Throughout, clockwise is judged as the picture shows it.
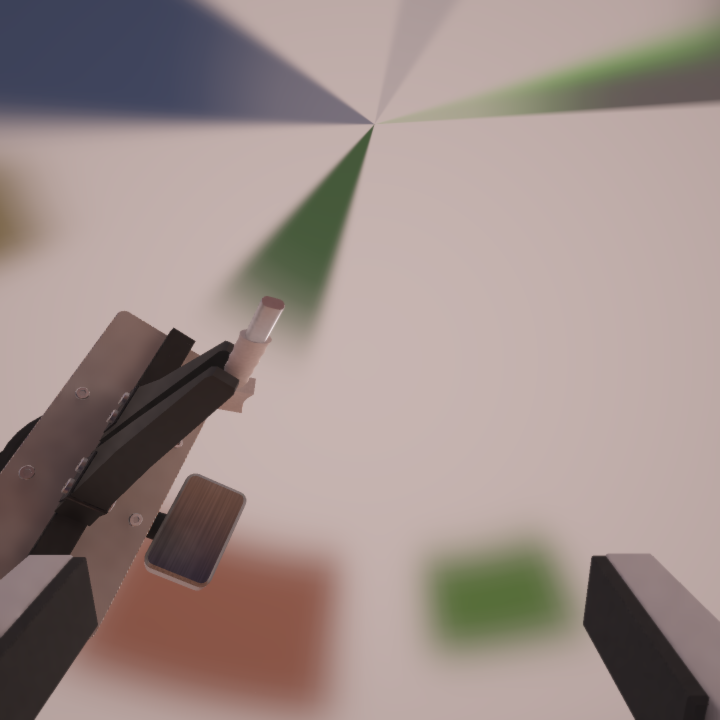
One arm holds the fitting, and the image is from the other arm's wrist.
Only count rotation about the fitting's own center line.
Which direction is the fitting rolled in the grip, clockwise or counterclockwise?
Counterclockwise
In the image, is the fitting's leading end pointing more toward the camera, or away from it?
Toward
